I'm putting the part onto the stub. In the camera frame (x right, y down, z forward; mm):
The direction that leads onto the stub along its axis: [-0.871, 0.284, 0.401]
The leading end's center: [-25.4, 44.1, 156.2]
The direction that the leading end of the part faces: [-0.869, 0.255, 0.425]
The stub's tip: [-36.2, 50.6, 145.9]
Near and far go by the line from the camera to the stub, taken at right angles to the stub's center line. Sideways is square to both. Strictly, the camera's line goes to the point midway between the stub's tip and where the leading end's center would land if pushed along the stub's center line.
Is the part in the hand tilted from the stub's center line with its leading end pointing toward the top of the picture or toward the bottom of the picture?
Up

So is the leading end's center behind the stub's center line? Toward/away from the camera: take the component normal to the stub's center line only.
Yes

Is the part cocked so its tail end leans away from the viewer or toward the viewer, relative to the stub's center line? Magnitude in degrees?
1° toward

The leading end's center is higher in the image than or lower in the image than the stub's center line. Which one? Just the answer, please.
Higher
